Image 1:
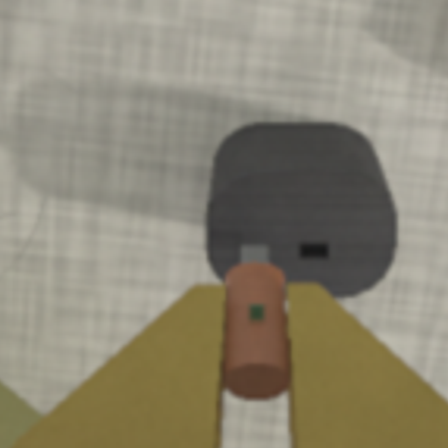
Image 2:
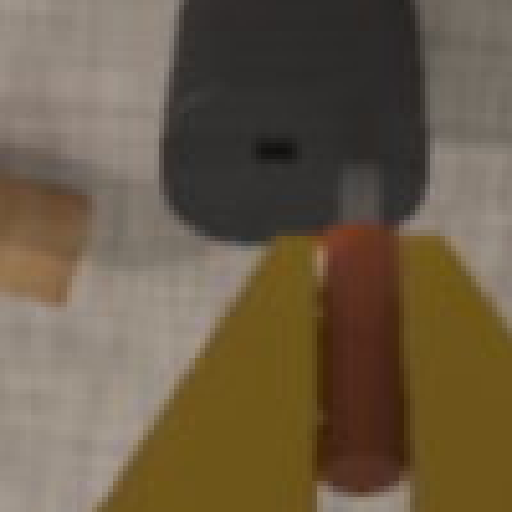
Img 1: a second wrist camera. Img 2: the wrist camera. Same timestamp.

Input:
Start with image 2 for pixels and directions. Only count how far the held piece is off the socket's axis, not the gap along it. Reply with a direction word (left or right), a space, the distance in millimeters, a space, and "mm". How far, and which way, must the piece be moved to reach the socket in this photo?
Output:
left 9.0 mm
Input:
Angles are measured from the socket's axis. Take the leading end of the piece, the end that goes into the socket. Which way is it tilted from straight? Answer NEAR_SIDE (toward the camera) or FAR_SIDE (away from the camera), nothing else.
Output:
NEAR_SIDE
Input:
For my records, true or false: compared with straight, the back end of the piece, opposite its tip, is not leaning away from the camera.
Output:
False
